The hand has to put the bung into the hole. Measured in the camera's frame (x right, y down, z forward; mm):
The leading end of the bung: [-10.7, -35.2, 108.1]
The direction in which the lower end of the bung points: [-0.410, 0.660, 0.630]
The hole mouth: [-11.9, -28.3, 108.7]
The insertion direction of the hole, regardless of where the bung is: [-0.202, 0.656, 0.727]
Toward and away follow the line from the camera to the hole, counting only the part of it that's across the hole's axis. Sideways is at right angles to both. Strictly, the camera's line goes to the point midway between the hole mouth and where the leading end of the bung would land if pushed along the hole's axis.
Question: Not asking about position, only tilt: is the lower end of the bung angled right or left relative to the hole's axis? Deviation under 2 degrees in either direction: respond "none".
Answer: left
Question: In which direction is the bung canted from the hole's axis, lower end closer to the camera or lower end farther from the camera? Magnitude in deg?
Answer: 4 degrees closer
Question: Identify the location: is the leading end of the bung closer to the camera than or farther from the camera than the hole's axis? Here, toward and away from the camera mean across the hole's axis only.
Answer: farther
